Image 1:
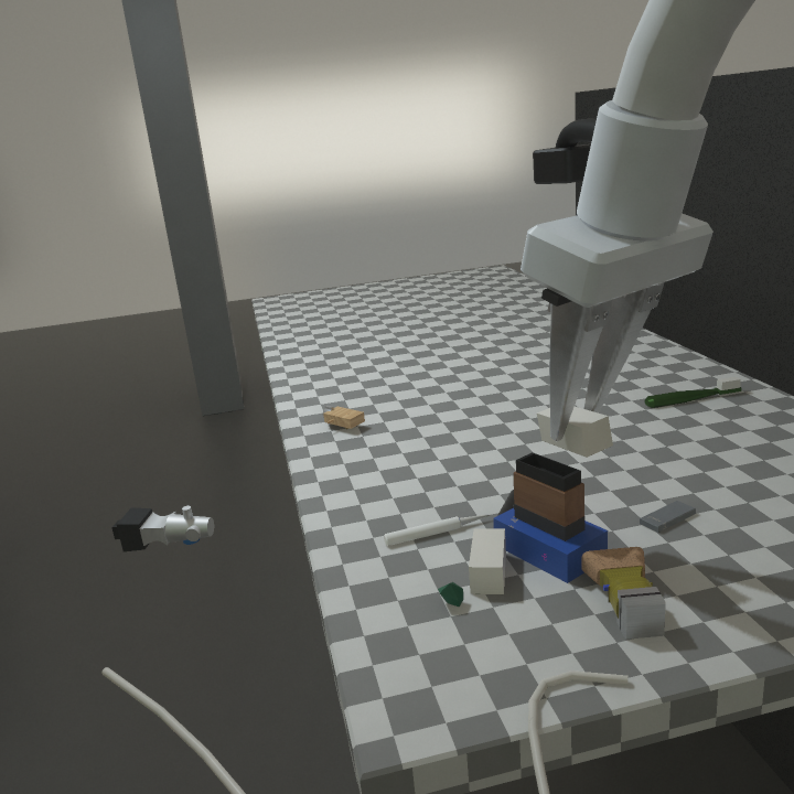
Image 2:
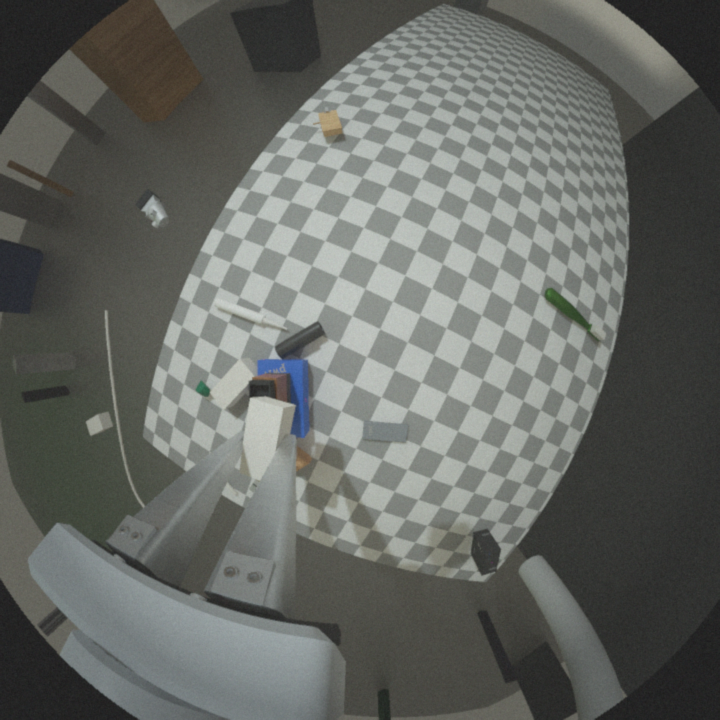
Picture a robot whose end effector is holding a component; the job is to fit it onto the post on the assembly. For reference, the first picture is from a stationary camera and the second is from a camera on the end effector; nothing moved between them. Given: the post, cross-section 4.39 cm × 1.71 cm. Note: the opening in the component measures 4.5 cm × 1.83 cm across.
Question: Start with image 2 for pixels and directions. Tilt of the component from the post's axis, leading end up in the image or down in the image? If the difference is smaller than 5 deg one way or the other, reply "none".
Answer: Down

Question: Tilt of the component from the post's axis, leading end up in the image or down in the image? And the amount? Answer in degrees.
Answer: 8 deg down

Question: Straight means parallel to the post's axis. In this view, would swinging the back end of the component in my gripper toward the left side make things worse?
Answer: Yes

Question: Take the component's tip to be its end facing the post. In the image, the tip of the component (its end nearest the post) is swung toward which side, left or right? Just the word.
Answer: right

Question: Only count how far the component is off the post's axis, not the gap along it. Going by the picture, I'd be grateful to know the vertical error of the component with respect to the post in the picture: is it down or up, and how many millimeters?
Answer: Down, 13 mm

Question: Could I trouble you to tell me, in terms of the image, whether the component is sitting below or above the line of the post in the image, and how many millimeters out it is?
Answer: Below, 13 mm

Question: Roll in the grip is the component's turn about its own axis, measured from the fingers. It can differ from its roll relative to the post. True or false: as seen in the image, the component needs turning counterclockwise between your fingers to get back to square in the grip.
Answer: True

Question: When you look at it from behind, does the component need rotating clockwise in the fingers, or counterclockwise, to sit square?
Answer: counterclockwise

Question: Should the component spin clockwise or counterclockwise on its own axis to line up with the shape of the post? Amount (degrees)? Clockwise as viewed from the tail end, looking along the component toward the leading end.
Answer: 12 deg counterclockwise

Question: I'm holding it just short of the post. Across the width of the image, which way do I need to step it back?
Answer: To the left.
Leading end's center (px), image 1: (576, 443)
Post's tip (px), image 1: (547, 465)
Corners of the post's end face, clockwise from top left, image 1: (515, 460), (532, 452), (581, 470), (564, 479)
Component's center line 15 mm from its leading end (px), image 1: (572, 423)
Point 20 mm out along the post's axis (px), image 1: (547, 438)
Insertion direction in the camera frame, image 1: [0.09, 0.93, 0.35]
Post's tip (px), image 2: (260, 411)
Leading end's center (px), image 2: (273, 436)
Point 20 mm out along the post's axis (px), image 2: (248, 418)
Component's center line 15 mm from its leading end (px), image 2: (263, 440)
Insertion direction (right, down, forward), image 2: [0.00, -0.03, 1.00]
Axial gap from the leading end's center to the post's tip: 15 mm
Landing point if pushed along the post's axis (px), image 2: (280, 429)
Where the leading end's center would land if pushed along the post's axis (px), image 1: (576, 463)
